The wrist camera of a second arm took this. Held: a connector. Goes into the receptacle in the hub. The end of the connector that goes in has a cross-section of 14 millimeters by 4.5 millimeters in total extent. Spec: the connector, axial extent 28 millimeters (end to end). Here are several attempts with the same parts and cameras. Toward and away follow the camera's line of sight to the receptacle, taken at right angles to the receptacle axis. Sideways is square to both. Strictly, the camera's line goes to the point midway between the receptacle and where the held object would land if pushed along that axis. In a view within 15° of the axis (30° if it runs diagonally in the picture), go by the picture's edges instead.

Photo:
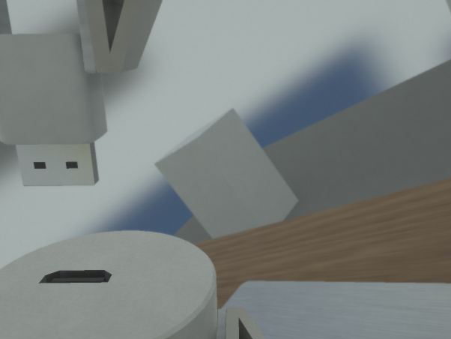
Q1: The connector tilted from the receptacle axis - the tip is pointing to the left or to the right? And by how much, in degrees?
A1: 0 degrees

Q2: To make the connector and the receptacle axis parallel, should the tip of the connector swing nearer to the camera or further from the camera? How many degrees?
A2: 0 degrees
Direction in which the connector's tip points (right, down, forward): [0.01, 0.95, 0.31]

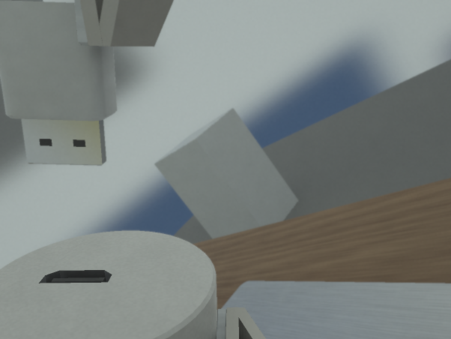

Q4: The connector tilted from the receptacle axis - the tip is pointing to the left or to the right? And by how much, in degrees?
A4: Left, 2 degrees

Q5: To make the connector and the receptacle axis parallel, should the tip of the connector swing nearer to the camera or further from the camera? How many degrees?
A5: Nearer, 1 degree
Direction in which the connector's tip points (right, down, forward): [-0.03, 0.95, 0.32]

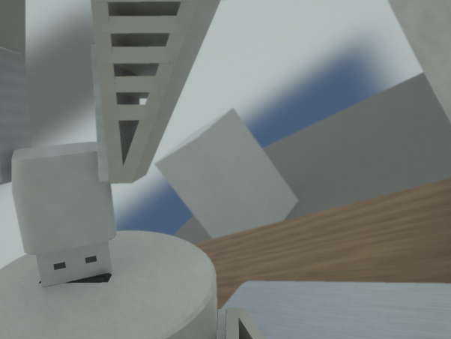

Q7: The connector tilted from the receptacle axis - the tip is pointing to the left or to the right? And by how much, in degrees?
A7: 0 degrees

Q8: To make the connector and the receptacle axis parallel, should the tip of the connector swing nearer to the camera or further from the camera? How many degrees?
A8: 0 degrees
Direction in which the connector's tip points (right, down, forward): [0.01, 0.95, 0.32]

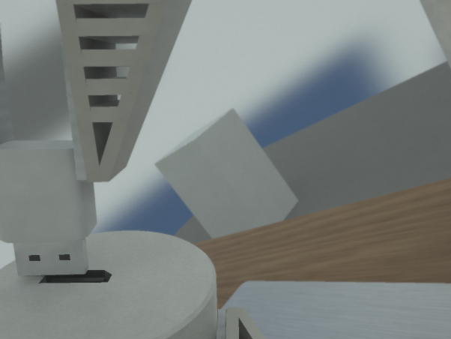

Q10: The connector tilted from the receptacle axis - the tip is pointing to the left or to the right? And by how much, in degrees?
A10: Left, 2 degrees

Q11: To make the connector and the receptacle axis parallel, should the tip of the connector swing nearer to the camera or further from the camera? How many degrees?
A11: Further, 2 degrees
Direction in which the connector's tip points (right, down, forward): [-0.01, 0.96, 0.27]

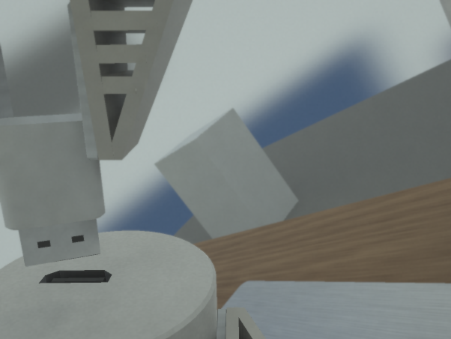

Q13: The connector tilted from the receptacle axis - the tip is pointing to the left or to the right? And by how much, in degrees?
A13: 0 degrees

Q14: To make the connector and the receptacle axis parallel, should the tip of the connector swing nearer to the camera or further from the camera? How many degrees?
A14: 0 degrees
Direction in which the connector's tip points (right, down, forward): [0.01, 0.95, 0.31]

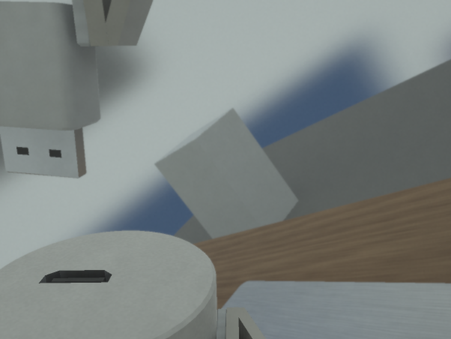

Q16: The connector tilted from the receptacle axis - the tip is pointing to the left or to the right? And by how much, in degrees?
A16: Left, 2 degrees

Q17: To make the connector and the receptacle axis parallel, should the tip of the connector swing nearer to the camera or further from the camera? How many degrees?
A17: Nearer, 1 degree
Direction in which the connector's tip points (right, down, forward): [-0.03, 0.95, 0.32]
